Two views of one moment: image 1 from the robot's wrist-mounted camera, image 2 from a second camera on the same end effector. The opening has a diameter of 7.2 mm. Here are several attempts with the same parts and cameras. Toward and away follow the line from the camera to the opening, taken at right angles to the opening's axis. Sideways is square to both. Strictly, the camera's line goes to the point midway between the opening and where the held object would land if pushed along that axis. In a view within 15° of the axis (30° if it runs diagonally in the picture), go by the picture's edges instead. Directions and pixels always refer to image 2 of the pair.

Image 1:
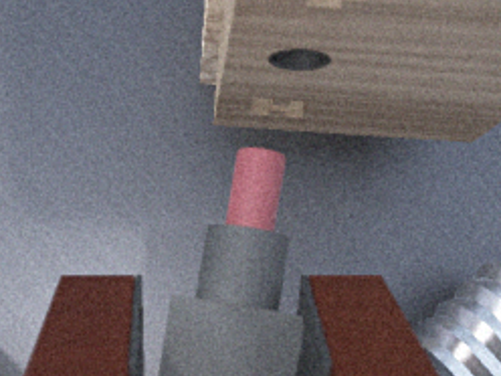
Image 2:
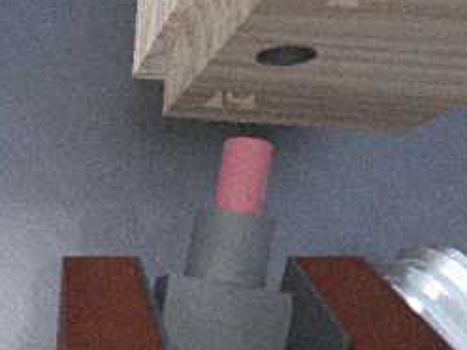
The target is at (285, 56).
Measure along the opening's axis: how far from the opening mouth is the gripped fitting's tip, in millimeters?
12 mm

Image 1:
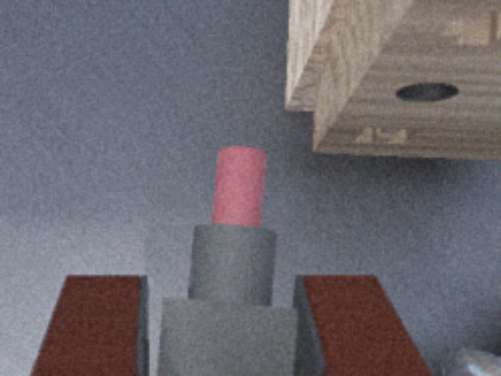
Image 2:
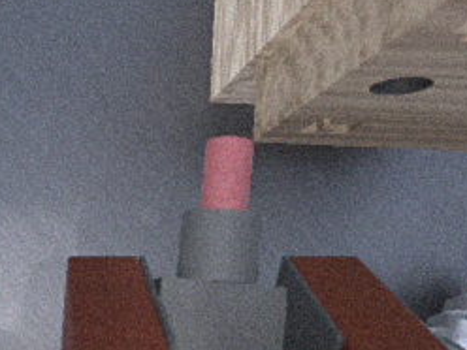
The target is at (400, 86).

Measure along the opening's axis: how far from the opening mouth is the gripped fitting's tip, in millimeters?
9 mm
